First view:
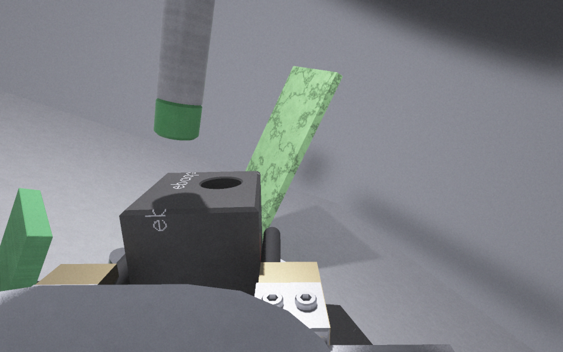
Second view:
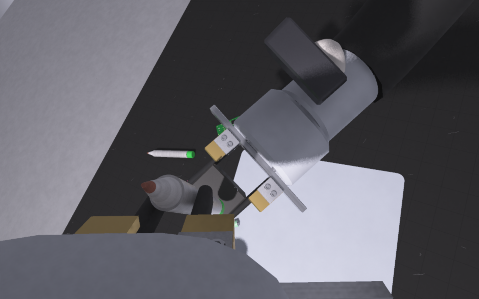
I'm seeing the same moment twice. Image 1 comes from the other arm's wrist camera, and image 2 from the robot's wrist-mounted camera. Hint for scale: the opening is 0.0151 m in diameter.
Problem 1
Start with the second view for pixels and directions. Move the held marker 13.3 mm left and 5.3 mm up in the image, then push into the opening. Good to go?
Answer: Not yet. Tilt the held marker's rear end 6° right and 11° down in the image, pivoting on its leading end. Then make that move, and push it straight in.
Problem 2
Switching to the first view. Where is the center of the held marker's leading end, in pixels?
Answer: (176, 135)
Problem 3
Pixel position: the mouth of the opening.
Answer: (221, 182)
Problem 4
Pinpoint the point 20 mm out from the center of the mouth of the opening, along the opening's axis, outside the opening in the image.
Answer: (217, 128)
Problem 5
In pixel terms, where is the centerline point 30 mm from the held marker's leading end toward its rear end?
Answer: (185, 41)
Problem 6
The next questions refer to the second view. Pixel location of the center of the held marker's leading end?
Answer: (215, 208)
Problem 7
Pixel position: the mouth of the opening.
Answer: (201, 198)
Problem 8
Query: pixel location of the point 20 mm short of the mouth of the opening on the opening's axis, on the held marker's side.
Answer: (197, 201)
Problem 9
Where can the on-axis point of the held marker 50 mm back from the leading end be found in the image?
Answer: (198, 202)
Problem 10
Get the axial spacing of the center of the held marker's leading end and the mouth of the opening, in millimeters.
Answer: 18.7 mm
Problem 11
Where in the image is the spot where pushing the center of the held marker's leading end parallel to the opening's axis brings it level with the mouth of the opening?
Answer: (217, 205)
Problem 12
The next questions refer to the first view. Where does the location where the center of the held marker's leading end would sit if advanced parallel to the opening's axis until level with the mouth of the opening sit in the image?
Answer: (181, 187)
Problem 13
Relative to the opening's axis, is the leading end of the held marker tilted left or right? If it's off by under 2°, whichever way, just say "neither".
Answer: left
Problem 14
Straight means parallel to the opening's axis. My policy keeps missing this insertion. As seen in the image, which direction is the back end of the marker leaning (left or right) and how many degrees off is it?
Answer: Right, 11 degrees
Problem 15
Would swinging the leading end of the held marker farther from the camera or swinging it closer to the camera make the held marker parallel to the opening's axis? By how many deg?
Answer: closer, 6°
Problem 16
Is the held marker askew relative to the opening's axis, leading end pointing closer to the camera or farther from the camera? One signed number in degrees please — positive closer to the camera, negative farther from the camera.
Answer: -6
